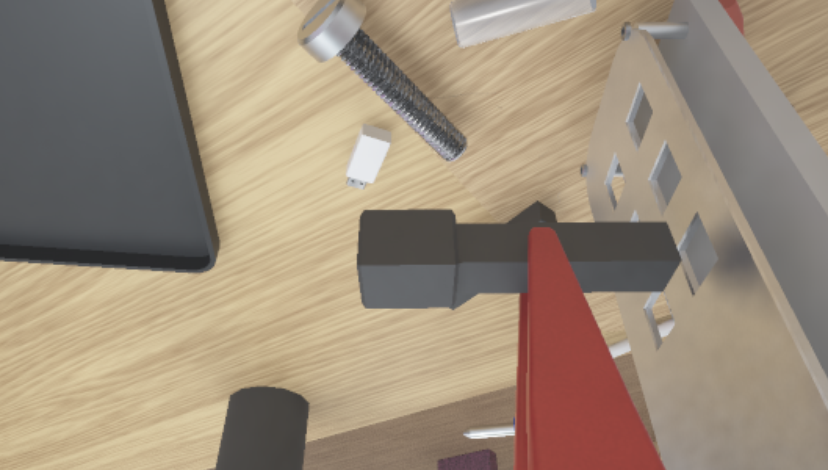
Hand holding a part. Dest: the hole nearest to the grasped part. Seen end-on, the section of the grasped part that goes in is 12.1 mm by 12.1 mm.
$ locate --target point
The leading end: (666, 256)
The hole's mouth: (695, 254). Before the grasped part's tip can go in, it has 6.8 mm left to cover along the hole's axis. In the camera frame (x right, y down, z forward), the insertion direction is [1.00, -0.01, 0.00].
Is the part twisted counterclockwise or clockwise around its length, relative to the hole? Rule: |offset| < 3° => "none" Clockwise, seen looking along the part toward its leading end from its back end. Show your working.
Across its leading end, its midline runs from (659, 239) to (673, 275)
Matched to the hole, that would run from (659, 239) to (673, 275)
So it's rolled about 0°
=> none
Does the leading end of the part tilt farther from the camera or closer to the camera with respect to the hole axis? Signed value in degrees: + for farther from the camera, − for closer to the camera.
0
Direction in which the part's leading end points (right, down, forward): [1.00, -0.01, 0.01]
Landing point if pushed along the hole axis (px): (694, 256)
